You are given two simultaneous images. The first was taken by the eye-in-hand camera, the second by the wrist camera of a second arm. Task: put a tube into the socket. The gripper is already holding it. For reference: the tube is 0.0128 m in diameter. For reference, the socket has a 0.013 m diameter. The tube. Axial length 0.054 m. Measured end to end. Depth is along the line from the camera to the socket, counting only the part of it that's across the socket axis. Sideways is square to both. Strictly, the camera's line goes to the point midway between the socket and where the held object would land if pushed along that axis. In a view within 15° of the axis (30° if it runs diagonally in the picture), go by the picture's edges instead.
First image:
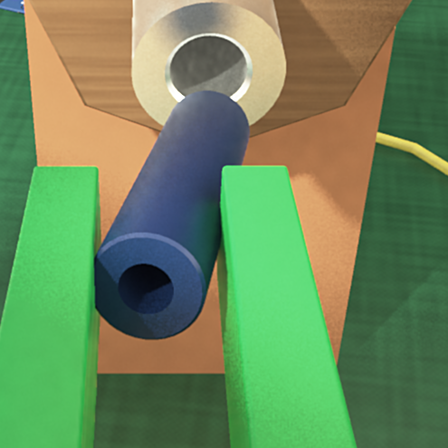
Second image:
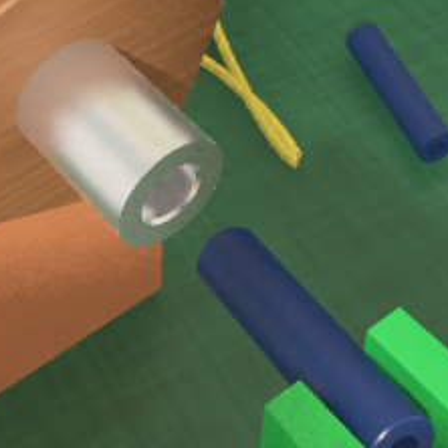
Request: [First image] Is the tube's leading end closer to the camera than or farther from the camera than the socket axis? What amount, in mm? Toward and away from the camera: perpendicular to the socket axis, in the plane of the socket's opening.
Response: 0.1 mm closer
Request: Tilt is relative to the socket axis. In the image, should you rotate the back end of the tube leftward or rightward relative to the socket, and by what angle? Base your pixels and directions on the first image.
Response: Rightward, 8°
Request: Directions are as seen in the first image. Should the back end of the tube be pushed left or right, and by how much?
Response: Right, 8°
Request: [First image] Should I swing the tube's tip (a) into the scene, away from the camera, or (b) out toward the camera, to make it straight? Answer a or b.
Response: b
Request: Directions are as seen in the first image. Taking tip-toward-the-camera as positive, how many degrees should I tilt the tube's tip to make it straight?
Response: 16 degrees
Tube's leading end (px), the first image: [208, 131]
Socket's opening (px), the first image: [208, 73]
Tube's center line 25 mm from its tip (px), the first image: [184, 190]
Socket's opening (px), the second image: [172, 194]
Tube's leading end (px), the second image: [227, 256]
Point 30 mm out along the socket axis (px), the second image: [276, 299]
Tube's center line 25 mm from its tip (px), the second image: [300, 338]
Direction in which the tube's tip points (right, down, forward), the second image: [-0.43, -0.38, 0.82]
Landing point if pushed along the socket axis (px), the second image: [168, 196]
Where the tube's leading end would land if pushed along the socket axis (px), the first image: [203, 72]
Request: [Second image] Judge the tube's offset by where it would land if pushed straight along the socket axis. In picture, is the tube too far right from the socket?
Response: No
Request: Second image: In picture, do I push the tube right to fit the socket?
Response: Yes
